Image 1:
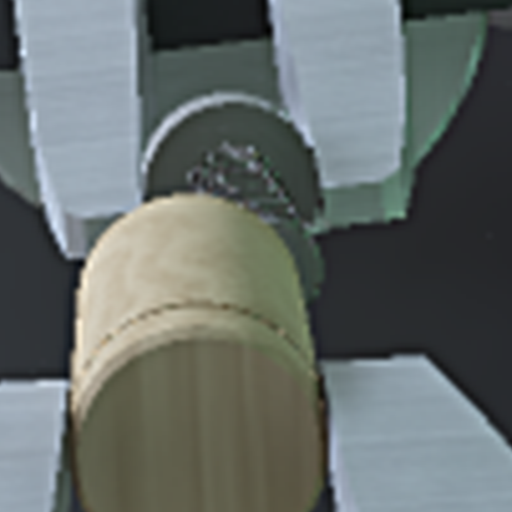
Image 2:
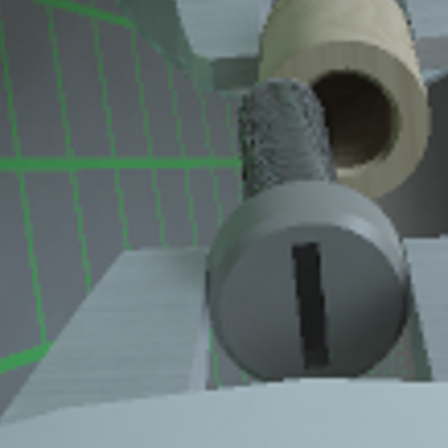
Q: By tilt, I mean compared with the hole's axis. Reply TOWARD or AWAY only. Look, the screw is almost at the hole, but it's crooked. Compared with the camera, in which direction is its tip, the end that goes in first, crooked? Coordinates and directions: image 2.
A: TOWARD
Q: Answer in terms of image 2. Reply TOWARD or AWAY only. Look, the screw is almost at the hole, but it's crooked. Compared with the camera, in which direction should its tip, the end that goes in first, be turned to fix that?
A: AWAY
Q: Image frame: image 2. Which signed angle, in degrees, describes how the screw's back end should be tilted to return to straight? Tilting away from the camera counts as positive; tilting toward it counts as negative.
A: -6°
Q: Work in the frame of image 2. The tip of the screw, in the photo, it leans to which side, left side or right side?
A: left
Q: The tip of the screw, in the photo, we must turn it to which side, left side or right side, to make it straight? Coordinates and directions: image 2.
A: right
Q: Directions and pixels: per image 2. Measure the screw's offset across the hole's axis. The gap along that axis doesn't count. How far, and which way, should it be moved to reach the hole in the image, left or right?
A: 5.9 mm right
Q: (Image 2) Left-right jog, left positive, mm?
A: -5.9 mm
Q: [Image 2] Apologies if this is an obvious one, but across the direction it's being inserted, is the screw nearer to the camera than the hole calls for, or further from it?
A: nearer
